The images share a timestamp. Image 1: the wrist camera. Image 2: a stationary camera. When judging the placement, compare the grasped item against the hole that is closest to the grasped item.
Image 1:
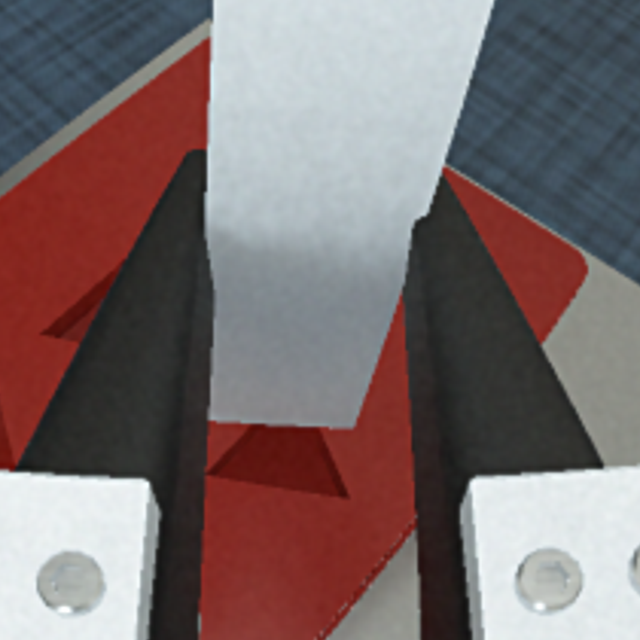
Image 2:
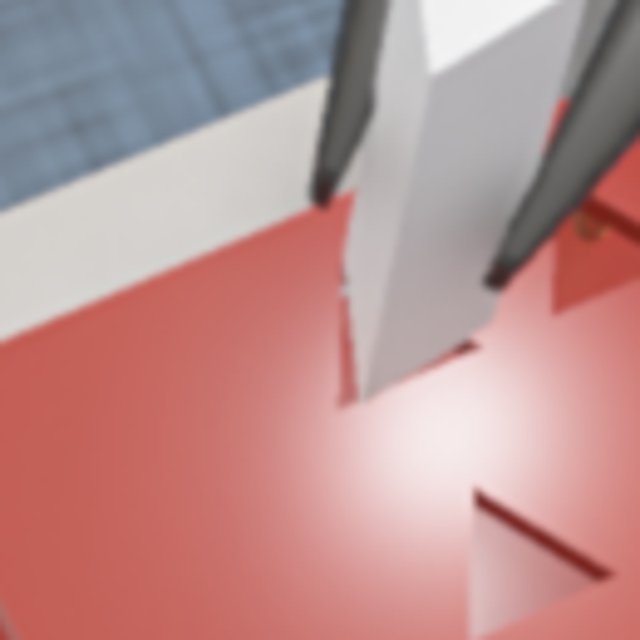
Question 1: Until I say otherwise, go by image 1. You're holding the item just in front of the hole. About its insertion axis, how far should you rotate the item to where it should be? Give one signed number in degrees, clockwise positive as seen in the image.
+8°
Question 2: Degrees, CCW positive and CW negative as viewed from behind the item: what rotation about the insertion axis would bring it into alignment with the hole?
-8°
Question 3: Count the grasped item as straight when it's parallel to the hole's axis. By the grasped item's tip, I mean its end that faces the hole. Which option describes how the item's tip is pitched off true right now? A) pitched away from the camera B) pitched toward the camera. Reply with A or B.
B
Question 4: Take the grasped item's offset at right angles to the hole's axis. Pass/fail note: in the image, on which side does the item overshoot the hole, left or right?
Left
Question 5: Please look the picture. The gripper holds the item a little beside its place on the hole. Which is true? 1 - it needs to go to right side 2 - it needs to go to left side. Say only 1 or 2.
1
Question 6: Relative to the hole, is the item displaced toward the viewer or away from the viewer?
Away from the viewer
